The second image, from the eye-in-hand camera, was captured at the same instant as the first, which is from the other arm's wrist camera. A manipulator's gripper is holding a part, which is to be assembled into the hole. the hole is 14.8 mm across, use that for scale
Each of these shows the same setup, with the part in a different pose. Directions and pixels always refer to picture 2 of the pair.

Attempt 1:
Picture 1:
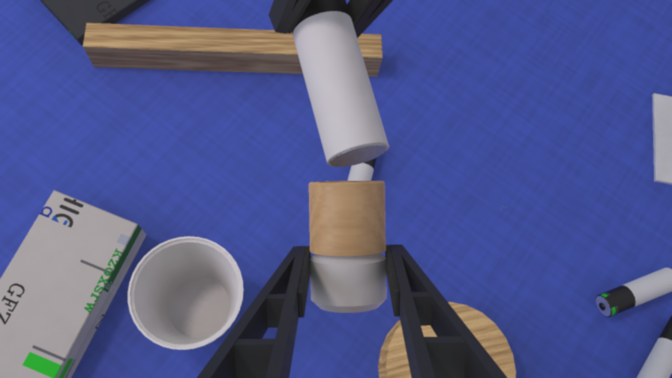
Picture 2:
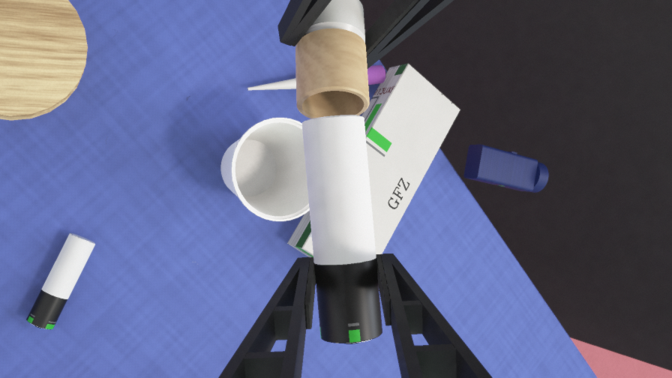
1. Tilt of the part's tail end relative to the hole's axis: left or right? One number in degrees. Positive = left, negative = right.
-3
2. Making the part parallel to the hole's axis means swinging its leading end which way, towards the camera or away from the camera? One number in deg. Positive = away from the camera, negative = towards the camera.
+20
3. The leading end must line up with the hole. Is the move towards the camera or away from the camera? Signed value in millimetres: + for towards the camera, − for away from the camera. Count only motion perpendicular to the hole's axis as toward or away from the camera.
-4

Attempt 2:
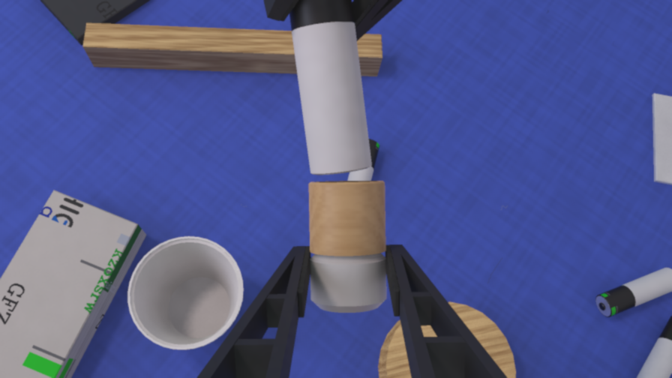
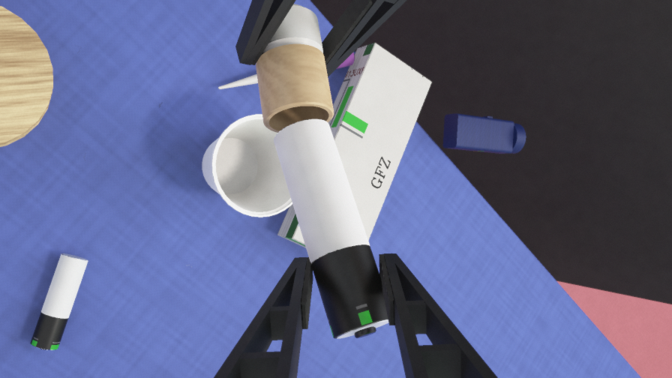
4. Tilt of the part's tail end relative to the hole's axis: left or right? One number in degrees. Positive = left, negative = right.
-8
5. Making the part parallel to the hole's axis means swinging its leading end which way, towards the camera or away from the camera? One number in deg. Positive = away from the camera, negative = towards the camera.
-1
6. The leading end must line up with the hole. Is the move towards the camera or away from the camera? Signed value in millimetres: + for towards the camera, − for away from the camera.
+2

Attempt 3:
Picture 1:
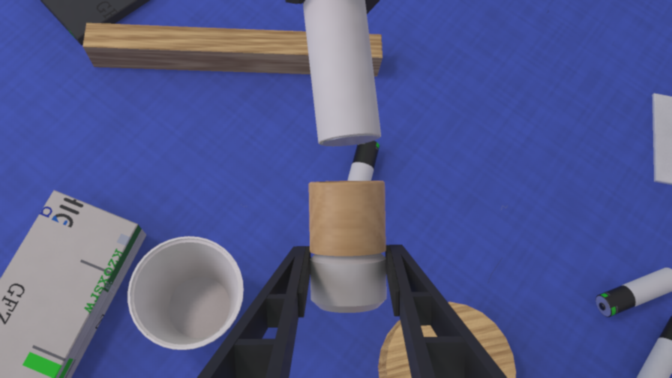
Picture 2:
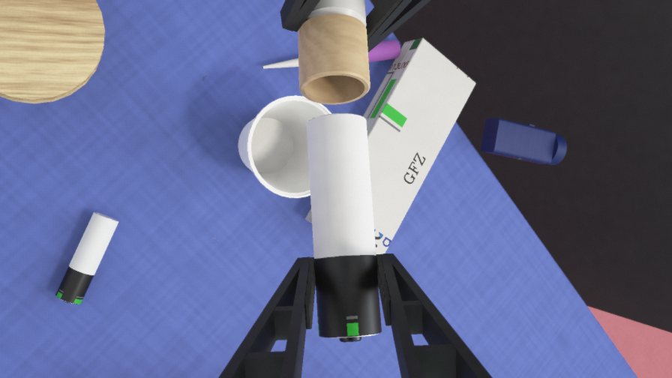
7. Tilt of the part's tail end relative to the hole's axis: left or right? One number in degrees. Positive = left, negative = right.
-1
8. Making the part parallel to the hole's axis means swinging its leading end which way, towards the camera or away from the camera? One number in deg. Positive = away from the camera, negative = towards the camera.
+8
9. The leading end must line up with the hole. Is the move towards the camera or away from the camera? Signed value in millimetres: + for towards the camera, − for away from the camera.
-2
